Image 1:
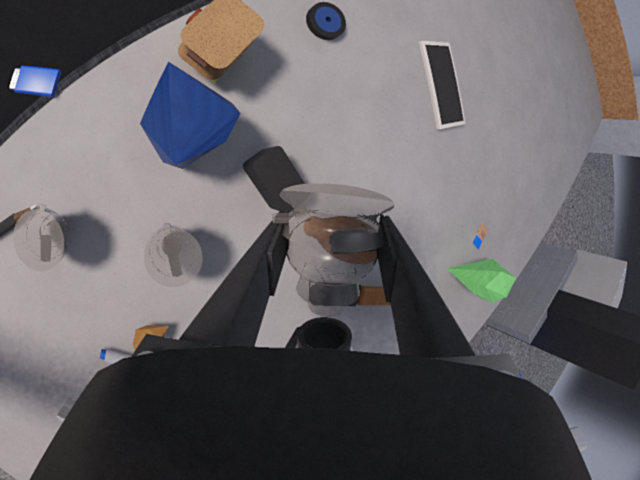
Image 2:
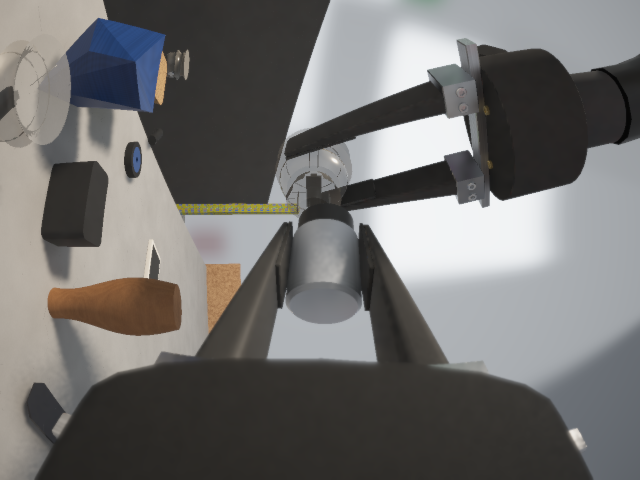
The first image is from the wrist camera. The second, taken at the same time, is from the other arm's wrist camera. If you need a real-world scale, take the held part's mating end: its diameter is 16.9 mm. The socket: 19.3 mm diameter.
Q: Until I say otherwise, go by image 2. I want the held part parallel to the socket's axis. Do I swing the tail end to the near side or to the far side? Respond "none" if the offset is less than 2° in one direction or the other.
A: near side
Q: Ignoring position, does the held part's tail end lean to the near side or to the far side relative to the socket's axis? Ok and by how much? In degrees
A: 4.0° to the far side
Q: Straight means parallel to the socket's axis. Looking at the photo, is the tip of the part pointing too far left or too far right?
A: It's pointing too far right.
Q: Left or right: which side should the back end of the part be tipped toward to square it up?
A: Right
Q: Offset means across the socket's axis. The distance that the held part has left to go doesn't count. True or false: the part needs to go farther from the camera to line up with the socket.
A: False
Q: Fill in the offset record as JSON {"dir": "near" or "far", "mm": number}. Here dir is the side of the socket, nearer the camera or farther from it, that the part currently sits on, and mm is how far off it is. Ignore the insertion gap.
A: {"dir": "far", "mm": 2.5}
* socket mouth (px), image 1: (324, 334)
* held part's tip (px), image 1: (326, 306)
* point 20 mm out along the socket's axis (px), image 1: (326, 300)
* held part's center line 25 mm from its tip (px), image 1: (331, 257)
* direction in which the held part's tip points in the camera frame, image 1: [-0.08, 0.93, 0.36]
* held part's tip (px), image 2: (313, 211)
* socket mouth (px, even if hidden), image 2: (325, 224)
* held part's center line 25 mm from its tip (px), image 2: (313, 183)
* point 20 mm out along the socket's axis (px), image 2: (326, 196)
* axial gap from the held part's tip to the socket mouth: 11.5 mm
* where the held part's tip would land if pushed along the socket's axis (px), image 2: (312, 227)
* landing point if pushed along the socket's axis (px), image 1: (325, 325)
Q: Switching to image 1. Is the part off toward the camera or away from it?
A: away
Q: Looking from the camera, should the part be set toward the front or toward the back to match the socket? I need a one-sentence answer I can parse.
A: It should be set toward the front.
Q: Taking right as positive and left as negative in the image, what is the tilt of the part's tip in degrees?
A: -2.7°
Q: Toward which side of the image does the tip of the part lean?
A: Left
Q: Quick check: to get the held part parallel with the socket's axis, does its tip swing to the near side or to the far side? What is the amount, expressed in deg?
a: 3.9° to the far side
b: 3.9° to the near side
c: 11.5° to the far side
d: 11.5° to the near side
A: a
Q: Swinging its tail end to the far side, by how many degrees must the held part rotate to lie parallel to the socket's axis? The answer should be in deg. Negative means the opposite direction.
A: -3.9
